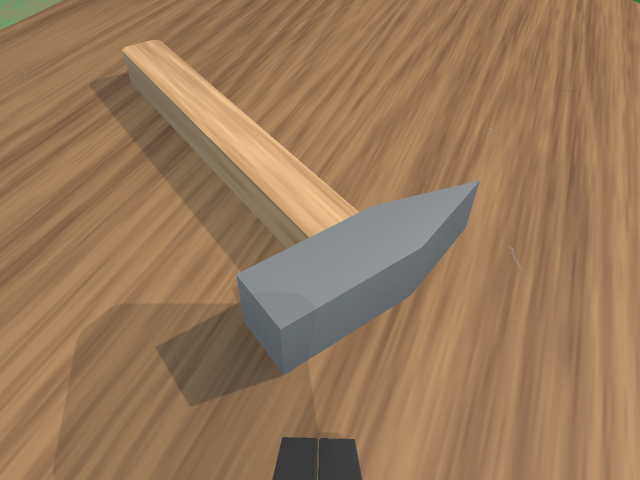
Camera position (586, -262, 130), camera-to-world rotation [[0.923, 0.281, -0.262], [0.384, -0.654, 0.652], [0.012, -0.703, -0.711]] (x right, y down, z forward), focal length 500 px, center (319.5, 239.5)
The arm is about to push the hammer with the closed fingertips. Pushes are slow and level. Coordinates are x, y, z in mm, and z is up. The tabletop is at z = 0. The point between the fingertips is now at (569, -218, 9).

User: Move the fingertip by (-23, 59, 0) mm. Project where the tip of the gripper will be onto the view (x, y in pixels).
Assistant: (321, 259)

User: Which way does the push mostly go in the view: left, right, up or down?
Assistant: up

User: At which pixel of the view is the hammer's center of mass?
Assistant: (337, 250)

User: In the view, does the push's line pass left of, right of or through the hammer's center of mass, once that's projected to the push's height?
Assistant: Left of it

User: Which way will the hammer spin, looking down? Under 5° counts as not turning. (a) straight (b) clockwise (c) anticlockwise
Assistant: b

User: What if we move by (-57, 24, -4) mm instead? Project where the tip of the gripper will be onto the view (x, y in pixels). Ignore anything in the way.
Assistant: (174, 314)

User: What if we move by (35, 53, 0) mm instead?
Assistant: (500, 332)
